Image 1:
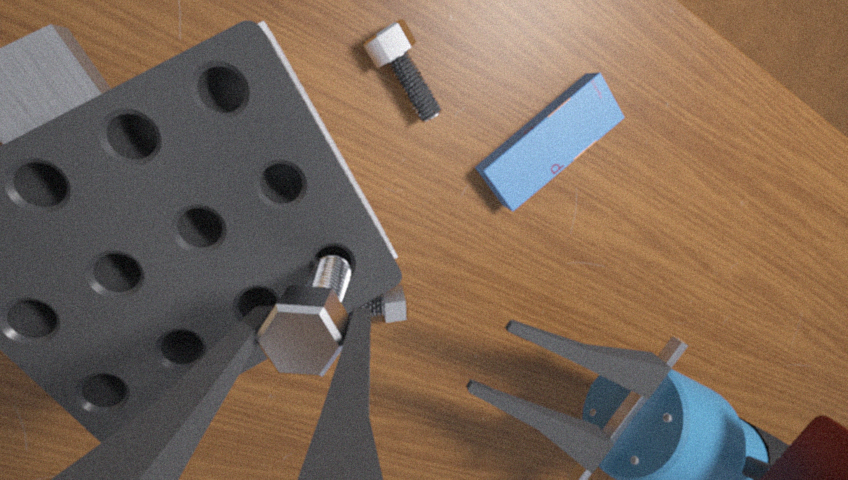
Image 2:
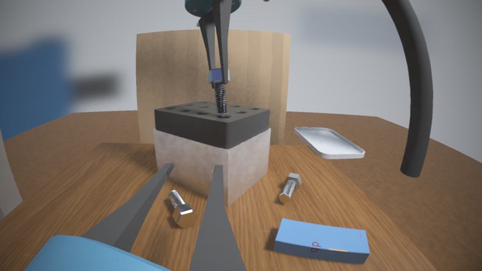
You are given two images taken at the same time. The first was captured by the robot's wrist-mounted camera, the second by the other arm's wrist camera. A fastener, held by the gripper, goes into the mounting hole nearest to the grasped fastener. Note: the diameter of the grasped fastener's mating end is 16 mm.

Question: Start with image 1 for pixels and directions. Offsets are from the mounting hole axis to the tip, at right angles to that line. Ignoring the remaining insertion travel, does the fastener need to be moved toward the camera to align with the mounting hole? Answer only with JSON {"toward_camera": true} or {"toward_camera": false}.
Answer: {"toward_camera": true}
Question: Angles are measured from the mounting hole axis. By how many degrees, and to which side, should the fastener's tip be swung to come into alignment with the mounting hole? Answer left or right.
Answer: 13 degrees, left
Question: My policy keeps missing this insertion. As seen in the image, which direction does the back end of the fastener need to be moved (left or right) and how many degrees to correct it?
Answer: Right, 13 degrees
